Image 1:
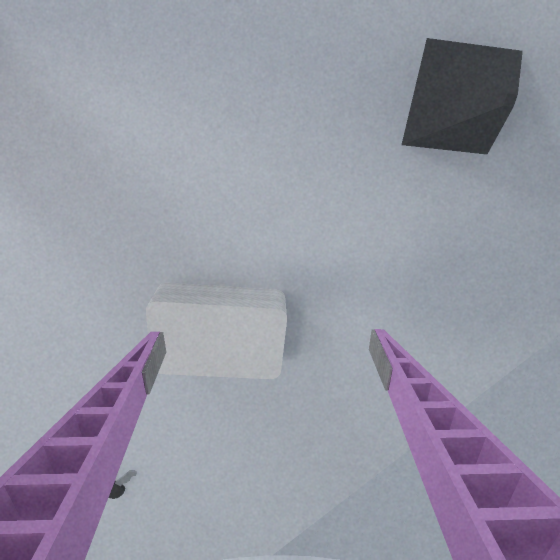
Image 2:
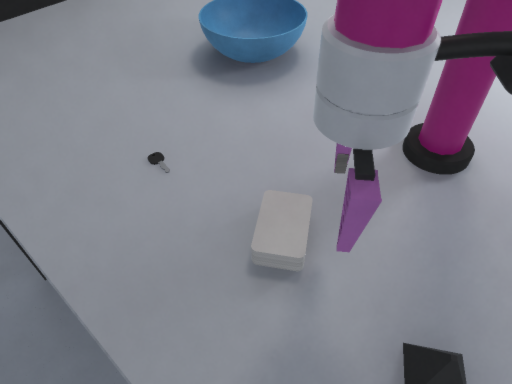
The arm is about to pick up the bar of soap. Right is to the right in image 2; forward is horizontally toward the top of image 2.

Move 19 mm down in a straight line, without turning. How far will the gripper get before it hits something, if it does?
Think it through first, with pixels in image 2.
Path of the gripper's tip: [341, 207] to [338, 220]
Height above the table: 97 mm to 77 mm
Nothing is in the way.
Answer: All the way
